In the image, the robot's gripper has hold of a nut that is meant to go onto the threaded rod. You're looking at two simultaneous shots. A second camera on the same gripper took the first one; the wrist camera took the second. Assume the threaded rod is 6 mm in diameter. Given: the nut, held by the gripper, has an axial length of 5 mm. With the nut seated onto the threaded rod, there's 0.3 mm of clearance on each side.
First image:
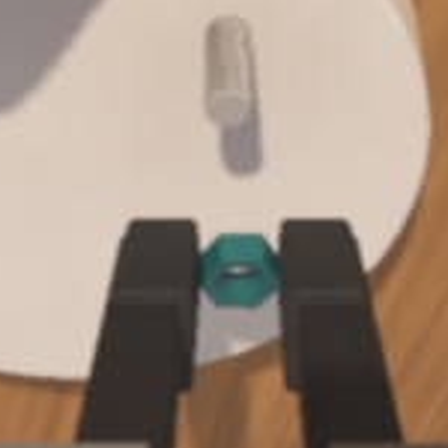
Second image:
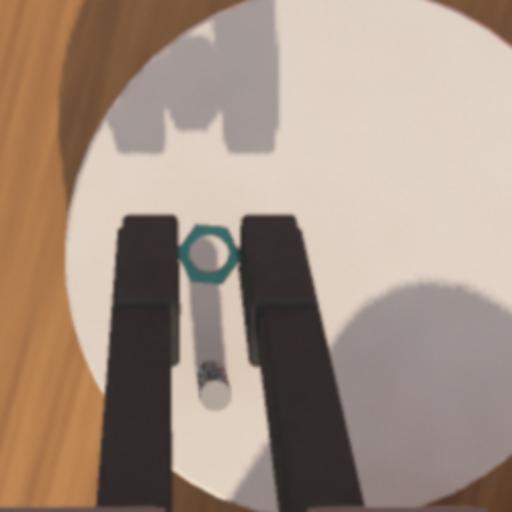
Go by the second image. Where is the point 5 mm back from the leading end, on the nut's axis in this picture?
(208, 255)
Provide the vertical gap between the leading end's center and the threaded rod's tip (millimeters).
0
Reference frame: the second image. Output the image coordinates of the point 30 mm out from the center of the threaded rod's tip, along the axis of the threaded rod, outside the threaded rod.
(226, 450)
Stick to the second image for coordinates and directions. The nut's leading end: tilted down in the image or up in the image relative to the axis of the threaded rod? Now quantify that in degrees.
1° down
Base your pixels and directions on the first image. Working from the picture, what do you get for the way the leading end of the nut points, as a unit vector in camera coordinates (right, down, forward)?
[-0.05, -0.68, 0.73]
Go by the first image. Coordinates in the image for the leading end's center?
(238, 255)
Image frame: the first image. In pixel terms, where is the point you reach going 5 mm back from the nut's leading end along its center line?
(240, 284)
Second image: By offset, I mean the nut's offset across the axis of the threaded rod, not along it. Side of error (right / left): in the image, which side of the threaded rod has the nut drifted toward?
Left
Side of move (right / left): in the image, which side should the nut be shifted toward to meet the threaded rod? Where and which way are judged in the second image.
Right
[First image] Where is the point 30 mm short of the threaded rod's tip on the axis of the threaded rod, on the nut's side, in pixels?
(225, 302)
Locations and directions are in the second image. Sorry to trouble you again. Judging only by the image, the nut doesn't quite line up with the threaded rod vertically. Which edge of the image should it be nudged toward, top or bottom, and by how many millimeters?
Bottom, 26 mm
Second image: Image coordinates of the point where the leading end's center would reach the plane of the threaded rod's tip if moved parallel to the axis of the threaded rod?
(209, 252)
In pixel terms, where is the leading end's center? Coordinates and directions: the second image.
(209, 252)
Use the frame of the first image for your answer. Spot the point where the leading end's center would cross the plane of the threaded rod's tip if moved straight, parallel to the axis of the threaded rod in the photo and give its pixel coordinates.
(238, 252)
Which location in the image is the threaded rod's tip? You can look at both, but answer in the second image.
(215, 396)
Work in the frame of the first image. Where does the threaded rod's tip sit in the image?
(227, 110)
